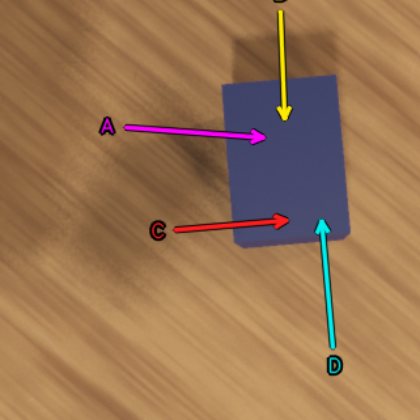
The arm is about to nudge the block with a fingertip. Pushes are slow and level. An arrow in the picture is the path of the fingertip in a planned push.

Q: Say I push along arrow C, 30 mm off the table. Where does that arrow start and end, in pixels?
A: From (175, 229) to (286, 220)

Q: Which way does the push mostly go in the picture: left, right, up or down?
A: right

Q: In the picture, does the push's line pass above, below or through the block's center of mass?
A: Below it

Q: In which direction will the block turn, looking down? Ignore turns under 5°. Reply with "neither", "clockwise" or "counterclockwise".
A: counterclockwise
